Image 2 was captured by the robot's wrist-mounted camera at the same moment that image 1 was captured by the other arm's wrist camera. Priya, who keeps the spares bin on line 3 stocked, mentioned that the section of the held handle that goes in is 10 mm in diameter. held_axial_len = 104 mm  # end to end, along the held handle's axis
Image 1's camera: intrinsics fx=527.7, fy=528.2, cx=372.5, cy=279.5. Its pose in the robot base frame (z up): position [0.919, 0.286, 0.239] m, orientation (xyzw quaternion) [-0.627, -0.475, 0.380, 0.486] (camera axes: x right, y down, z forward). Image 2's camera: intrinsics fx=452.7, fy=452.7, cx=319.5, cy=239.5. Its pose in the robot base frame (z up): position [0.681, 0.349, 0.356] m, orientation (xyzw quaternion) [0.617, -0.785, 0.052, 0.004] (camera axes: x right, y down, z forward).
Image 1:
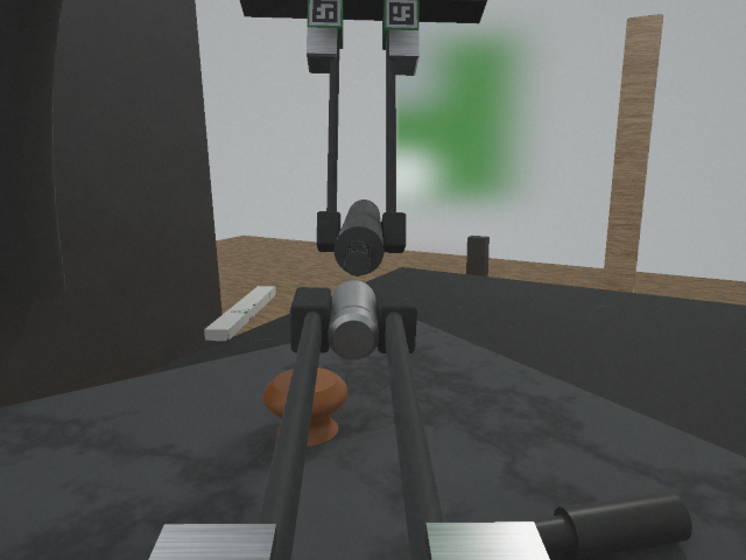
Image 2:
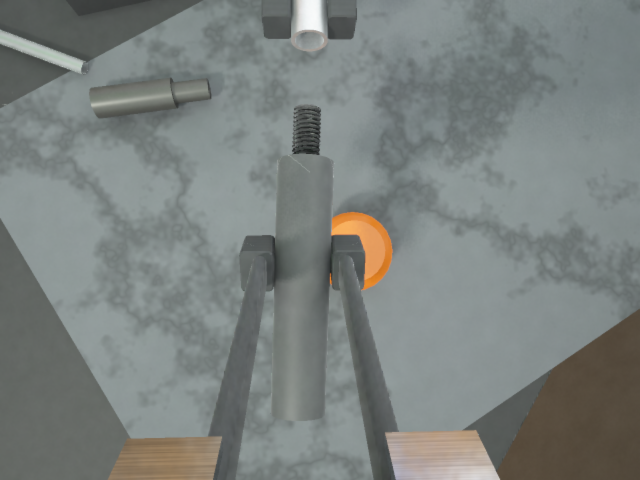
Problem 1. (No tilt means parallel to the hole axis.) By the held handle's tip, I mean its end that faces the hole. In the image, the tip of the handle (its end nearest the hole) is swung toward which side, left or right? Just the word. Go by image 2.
right
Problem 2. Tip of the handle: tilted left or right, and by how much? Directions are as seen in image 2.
Right by 2°
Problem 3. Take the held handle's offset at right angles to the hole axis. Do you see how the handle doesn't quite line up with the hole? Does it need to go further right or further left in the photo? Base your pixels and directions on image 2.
It needs to go further right.
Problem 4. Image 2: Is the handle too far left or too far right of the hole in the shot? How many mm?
Left, 1.0 mm
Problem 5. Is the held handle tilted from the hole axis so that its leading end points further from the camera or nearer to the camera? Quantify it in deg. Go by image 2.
2° nearer
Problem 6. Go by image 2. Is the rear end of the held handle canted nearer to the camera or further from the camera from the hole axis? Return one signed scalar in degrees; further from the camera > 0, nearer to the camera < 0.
2
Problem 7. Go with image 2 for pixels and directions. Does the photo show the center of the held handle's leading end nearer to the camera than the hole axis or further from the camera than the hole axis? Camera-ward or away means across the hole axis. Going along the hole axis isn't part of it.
Nearer
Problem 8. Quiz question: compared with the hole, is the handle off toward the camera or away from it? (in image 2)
Toward it
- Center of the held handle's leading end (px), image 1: (357, 263)
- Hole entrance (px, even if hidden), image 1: (353, 300)
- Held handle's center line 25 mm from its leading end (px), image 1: (359, 248)
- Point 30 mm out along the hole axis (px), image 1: (354, 271)
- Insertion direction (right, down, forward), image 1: [0.03, 0.33, -0.94]
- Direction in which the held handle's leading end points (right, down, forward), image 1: [-0.01, 0.29, -0.96]
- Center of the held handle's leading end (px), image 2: (307, 109)
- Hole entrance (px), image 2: (309, 40)
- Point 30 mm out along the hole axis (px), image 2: (310, 116)
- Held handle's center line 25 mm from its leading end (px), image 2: (305, 177)
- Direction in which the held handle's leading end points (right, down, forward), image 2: [0.03, -0.99, 0.13]
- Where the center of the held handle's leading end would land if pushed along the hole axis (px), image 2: (306, 35)
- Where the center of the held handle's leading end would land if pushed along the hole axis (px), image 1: (357, 291)
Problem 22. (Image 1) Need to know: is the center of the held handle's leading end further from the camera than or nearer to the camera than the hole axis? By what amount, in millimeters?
3.2 mm nearer
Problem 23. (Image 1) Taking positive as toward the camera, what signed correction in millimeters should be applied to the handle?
-3.2 mm
